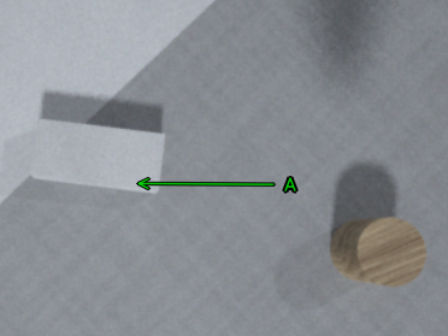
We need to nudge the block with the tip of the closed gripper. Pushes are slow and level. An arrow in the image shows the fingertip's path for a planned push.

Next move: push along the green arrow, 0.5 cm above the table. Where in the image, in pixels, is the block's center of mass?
[97, 157]

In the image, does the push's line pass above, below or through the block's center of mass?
Below it

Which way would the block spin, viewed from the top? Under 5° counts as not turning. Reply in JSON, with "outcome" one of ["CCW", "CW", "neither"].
{"outcome": "CW"}
